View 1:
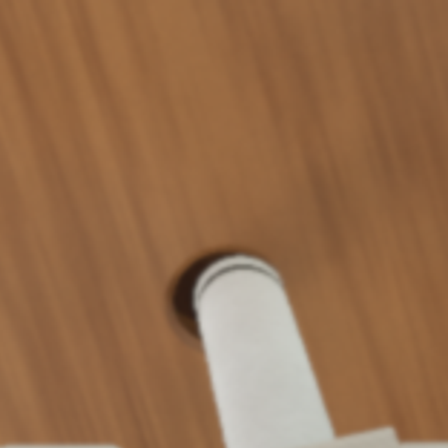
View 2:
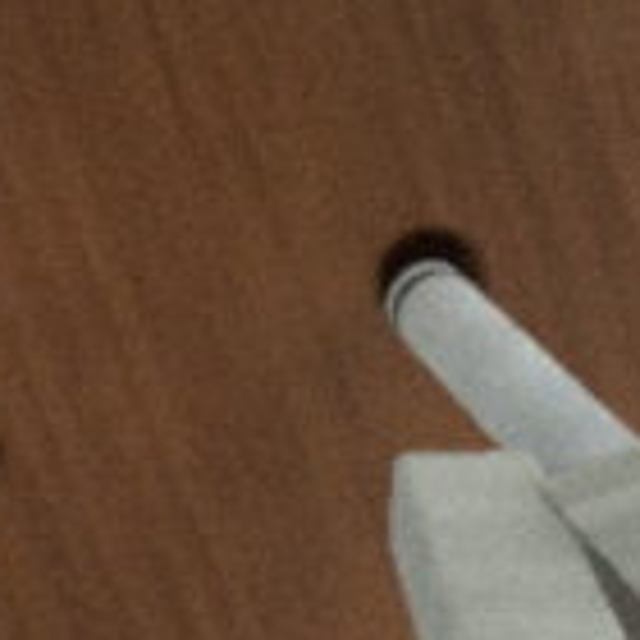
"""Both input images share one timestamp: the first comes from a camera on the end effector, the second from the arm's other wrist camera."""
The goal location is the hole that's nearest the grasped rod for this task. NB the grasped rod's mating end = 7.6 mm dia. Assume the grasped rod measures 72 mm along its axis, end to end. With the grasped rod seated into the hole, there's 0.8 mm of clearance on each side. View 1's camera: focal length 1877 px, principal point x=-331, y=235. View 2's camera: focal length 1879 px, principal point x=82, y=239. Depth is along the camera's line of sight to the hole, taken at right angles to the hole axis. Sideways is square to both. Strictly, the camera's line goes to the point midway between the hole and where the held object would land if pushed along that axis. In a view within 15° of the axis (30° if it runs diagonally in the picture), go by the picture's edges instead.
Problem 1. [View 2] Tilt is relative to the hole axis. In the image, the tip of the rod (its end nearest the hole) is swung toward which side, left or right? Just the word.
left

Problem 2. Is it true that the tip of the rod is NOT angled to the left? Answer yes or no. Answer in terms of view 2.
no

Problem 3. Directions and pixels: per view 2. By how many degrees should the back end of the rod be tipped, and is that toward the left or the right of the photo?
5°, toward the left.

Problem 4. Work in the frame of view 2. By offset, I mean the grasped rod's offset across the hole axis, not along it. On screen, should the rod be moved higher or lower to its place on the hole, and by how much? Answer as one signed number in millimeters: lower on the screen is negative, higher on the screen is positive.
+1.3 mm

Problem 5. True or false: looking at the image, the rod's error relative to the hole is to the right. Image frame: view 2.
False

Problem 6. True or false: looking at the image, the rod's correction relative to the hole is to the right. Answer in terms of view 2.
True
